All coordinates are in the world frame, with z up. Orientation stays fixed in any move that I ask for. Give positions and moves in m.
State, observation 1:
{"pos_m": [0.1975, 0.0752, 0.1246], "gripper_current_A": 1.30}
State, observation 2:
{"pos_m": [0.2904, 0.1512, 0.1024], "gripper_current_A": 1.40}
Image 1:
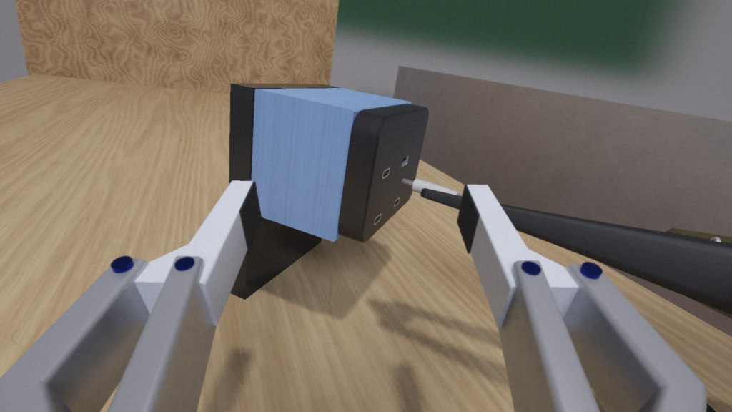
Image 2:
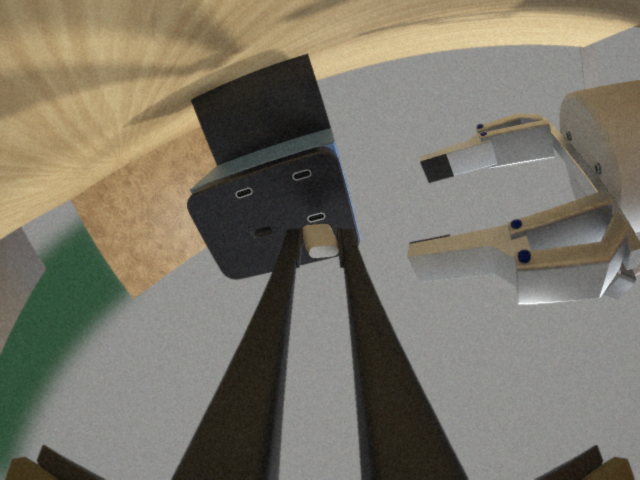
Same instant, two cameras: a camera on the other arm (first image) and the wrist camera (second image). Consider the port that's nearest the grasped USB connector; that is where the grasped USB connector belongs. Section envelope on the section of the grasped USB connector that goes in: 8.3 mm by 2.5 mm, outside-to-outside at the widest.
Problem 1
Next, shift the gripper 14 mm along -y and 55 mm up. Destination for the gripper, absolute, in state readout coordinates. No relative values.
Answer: [0.2904, 0.1372, 0.1574]
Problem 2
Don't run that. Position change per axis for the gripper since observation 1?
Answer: [0.0929, 0.0760, -0.0222]
